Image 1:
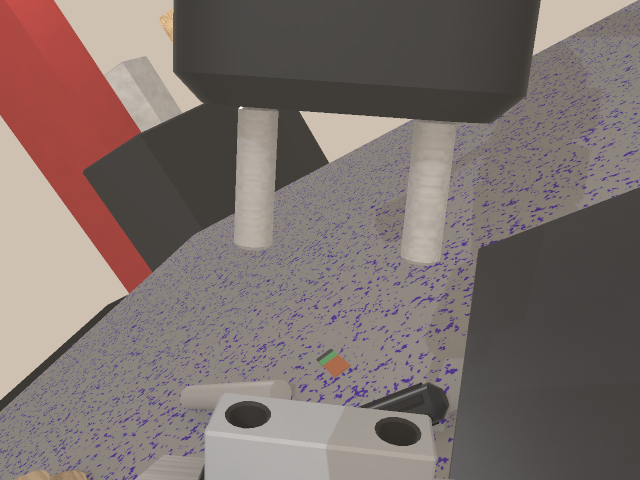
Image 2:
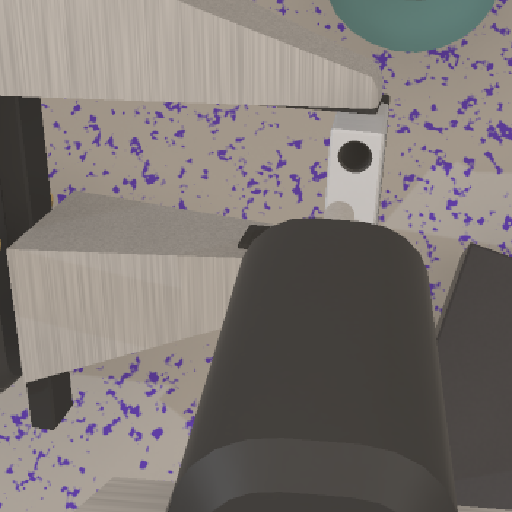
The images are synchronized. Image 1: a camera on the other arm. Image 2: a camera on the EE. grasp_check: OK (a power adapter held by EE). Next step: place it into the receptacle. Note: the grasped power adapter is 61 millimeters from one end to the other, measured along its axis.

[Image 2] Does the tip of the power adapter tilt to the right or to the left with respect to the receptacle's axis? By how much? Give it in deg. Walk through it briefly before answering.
Tip at [334, 271]
30 mm back along its center line: [324, 398]
If it were straight, that would be at [306, 397]
The difference has a component of 17.1 px to the right
At about 8.63 px/mm, that's 17.1 / 8.63 = 2.0 mm
Its rear end leans asin(2.0 / 30) = 4° that way, so its tip points to the left
Answer: Left, 4°
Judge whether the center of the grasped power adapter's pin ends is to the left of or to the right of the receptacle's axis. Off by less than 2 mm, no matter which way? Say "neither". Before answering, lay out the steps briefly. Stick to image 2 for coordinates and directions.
Tip at [334, 271], receptacle at [350, 207]
Gap along the axis ≈ 22.7 mm
Pushed straight in, it lands at [348, 207]
Its miss has a component of 1.9 px to the left
Scale that way ≈ 5.78 px/mm
Offset = 1.9 / 5.78 = 0.3 mm
Answer: neither
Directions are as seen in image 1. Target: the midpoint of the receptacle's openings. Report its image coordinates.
[322, 422]
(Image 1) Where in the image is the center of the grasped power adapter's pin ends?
[335, 253]
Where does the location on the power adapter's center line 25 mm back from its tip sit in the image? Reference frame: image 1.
[353, 20]
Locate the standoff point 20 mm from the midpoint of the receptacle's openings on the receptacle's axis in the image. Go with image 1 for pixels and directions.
[333, 274]
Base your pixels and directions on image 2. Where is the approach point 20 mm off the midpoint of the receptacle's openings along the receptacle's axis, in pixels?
[338, 263]
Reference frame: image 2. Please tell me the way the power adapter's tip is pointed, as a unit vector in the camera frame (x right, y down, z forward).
[0.03, -0.37, 0.93]
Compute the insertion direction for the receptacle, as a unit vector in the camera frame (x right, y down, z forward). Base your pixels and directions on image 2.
[0.10, -0.37, 0.92]
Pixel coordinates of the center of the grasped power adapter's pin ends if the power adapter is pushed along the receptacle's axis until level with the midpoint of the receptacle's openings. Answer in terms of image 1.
[322, 424]
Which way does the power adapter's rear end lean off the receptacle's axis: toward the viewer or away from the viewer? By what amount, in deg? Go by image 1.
Away, 4°
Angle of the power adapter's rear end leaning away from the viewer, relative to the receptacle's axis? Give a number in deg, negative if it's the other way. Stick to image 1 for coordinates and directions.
4
